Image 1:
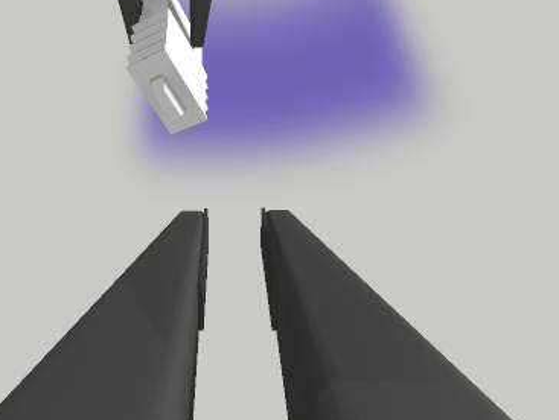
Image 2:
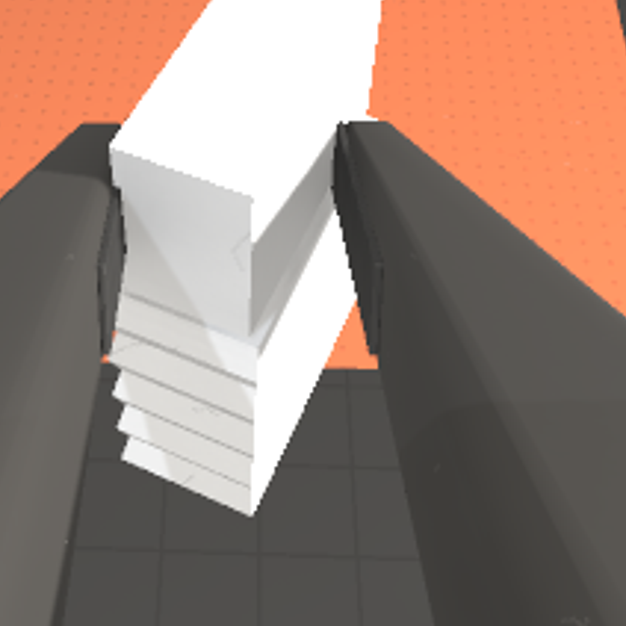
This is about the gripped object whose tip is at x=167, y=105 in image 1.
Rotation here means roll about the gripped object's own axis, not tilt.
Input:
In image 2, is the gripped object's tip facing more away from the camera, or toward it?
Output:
Away

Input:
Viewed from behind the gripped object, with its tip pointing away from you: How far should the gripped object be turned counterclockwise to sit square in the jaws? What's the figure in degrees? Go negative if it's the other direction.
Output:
25.3

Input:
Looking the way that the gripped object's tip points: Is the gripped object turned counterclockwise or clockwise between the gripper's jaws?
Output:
Clockwise

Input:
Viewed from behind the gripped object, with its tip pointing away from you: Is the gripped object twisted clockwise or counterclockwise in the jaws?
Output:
Clockwise

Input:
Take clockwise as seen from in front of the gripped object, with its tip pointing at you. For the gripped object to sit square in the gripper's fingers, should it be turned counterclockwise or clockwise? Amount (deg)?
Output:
Clockwise, 25.3 degrees
